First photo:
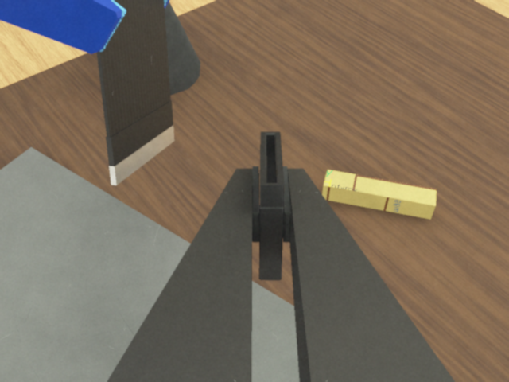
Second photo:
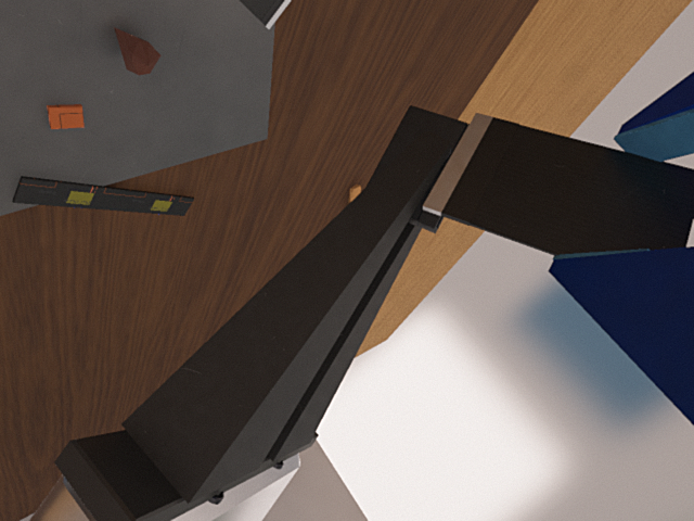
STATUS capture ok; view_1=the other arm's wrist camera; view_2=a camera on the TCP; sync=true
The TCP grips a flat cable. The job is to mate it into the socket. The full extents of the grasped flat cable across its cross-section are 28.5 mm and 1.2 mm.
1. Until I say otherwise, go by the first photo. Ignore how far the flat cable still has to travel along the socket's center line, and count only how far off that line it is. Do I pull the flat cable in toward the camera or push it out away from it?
Push it out away from the camera, 4.4 mm.
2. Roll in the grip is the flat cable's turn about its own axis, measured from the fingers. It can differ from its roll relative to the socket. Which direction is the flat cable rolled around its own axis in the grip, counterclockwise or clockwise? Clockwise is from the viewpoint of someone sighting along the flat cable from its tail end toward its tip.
Clockwise
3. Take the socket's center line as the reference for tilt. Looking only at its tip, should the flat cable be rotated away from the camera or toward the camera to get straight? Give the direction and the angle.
Away from the camera, 2°
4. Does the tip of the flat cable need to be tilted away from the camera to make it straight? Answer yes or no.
yes
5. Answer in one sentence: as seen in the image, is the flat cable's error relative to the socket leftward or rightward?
Its error is leftward.
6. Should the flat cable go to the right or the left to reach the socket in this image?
The right
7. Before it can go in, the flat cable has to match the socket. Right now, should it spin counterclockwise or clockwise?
counterclockwise
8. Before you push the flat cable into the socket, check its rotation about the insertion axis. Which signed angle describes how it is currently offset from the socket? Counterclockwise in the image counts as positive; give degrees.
-15°
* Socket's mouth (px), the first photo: (271, 155)
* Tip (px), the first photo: (146, 160)
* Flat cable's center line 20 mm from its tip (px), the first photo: (137, 69)
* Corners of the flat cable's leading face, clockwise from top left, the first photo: (111, 184), (169, 140), (174, 141), (116, 185)
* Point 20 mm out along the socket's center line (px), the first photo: (272, 70)
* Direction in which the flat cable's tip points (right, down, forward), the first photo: [0.01, 0.92, 0.40]
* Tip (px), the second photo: (450, 158)
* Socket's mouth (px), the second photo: (460, 181)
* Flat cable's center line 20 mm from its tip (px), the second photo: (544, 187)
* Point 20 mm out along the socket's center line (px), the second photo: (530, 207)
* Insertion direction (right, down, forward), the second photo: [-0.84, -0.41, 0.35]
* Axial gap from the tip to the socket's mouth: 1.5 mm
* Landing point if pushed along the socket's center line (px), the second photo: (444, 156)
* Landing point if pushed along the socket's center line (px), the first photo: (146, 166)
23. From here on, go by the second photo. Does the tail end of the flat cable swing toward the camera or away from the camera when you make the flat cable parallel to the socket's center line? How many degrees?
0°
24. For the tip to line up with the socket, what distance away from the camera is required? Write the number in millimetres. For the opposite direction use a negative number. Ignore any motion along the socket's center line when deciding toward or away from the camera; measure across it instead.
28.3
